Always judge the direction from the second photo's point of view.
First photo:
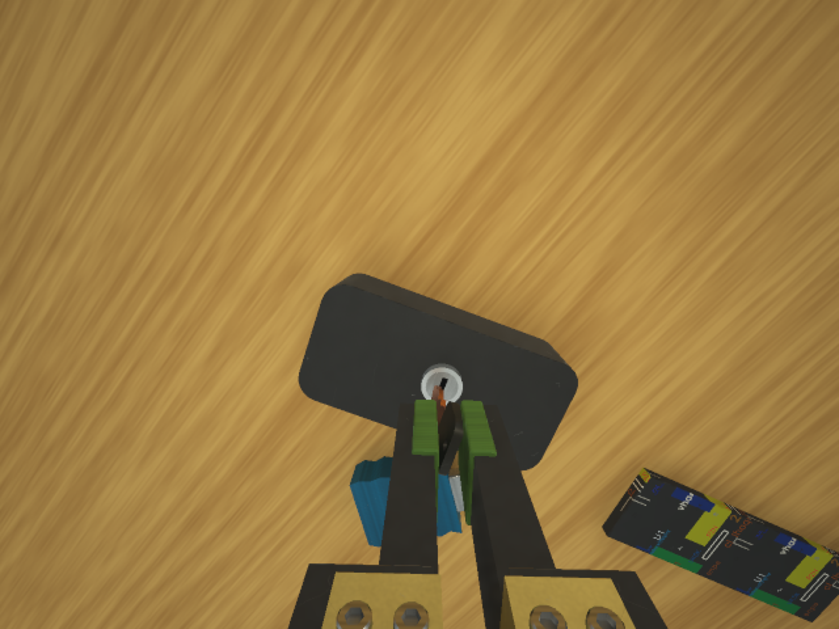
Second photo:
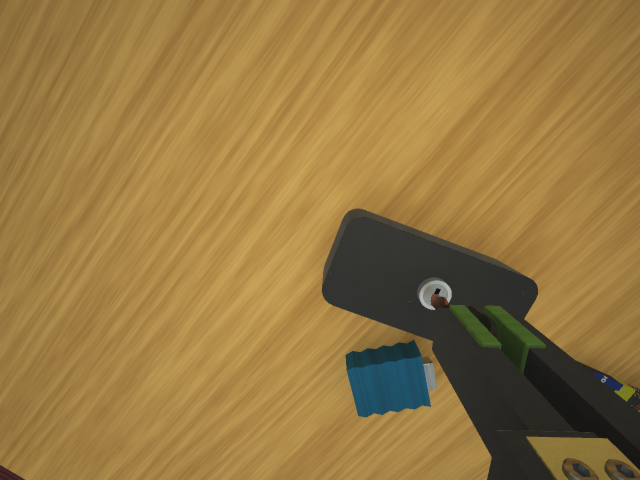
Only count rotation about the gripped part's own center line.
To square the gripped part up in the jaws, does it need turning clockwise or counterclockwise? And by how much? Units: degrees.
counterclockwise, 18.1 degrees
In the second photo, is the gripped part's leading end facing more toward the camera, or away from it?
away
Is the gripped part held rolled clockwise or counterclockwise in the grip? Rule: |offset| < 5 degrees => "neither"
clockwise
